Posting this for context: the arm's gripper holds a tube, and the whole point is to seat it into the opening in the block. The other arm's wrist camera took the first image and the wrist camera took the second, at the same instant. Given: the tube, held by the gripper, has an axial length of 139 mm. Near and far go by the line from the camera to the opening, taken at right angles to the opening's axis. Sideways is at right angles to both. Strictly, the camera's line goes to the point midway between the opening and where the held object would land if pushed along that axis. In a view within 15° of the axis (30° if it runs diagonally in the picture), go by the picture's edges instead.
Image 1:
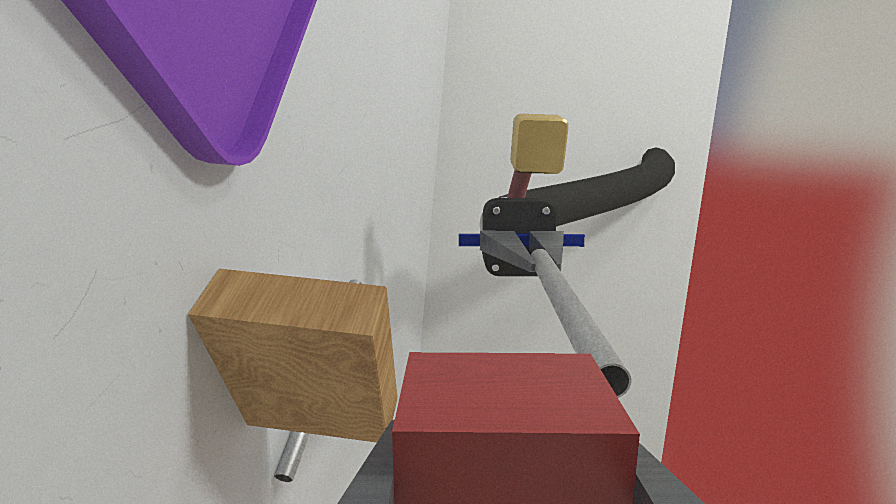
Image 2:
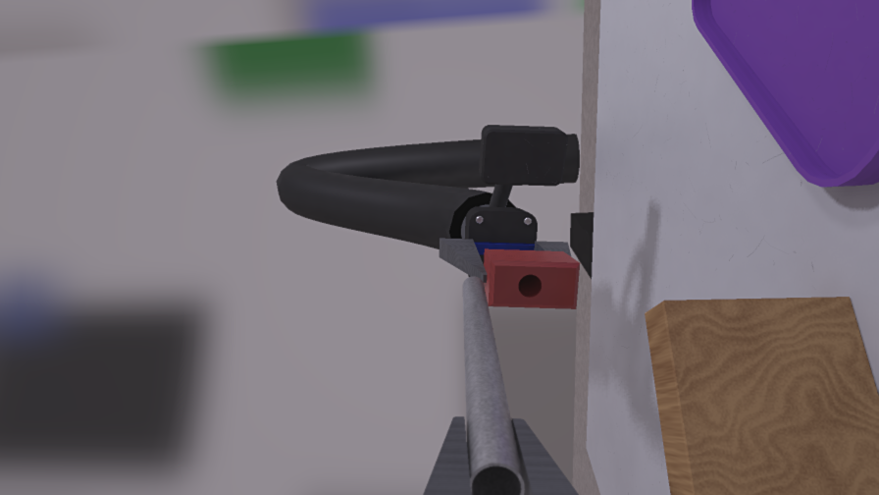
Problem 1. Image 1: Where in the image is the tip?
[611, 381]

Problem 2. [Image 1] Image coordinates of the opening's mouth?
[506, 392]

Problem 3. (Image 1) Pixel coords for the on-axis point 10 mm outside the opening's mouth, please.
[502, 373]

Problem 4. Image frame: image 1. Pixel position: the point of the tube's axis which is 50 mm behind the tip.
[572, 314]

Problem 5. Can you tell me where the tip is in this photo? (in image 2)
[473, 286]

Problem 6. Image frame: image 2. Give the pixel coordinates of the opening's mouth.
[530, 286]

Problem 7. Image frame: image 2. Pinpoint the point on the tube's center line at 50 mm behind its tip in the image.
[477, 322]

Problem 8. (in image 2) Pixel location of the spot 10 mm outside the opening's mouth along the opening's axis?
[534, 291]

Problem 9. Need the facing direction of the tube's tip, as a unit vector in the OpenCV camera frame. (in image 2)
[0.04, -0.18, 0.98]

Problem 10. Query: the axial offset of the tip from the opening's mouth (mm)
5.6 mm

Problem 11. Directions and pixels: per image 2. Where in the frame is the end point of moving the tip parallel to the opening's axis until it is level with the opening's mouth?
[472, 283]

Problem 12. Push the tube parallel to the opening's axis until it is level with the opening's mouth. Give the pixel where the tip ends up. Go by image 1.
[618, 392]

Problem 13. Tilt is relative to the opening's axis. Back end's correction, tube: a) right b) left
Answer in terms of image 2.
a

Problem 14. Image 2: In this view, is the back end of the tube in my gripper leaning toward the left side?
Yes

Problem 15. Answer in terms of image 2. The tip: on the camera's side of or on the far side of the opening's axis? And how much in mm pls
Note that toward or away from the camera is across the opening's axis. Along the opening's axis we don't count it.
camera's side, 13.7 mm

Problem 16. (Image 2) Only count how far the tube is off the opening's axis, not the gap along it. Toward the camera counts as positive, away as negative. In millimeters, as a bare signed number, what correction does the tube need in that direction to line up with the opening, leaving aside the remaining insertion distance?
-13.7

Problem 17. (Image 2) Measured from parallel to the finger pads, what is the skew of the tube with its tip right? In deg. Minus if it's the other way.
2

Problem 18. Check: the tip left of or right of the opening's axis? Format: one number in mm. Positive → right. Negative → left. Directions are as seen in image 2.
-24.0

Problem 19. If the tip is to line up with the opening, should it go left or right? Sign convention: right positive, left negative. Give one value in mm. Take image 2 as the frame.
24.0
